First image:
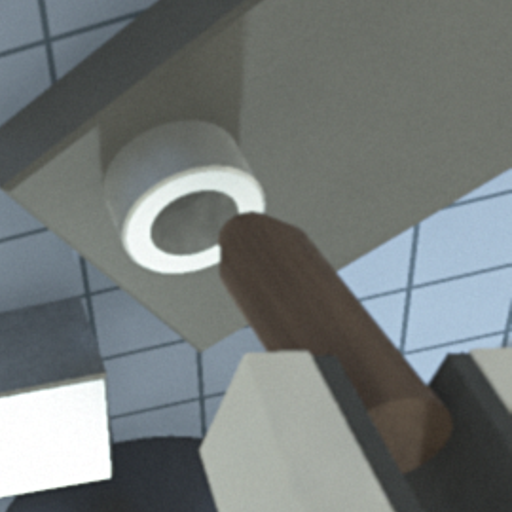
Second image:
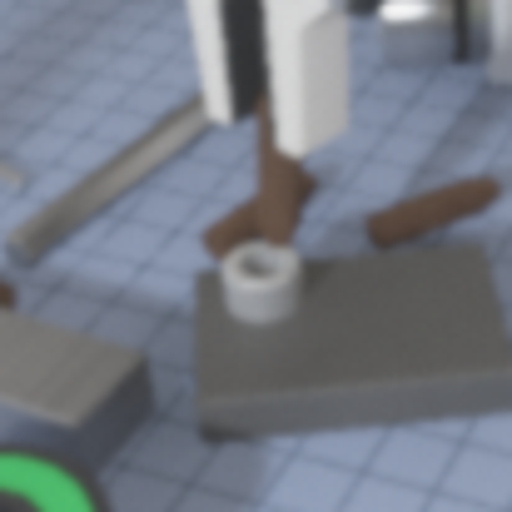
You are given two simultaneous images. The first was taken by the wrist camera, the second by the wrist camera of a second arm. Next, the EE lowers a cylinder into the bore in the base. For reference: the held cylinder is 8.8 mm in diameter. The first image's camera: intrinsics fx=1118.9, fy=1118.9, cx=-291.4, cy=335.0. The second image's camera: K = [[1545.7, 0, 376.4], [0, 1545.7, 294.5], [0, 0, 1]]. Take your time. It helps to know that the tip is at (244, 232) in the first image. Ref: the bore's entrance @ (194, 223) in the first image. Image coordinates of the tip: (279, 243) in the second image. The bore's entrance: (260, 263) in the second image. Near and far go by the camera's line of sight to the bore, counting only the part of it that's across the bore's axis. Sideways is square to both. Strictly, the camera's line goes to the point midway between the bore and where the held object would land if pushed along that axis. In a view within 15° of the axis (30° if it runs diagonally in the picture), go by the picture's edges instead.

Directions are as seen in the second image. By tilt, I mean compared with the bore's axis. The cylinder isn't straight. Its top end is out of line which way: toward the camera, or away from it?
away
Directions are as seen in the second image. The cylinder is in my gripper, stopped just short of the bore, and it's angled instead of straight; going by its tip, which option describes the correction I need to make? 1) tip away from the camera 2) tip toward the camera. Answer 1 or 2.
1
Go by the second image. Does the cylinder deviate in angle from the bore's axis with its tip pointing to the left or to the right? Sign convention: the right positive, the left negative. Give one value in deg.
-5.8
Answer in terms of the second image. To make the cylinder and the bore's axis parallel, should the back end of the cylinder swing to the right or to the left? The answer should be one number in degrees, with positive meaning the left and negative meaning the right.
5.8
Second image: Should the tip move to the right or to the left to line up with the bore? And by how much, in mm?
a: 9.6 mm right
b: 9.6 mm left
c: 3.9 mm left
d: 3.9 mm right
c
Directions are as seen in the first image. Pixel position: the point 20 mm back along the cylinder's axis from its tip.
(331, 353)
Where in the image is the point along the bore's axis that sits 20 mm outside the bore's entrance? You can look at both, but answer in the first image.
(260, 358)
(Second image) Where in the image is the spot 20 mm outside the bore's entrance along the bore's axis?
(251, 176)
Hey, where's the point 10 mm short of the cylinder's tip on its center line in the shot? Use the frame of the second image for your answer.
(280, 196)
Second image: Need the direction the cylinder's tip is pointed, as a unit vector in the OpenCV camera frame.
[-0.05, 0.85, 0.52]
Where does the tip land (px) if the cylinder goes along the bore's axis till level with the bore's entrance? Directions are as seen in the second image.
(281, 262)
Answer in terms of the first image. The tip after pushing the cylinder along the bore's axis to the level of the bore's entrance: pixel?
(229, 204)
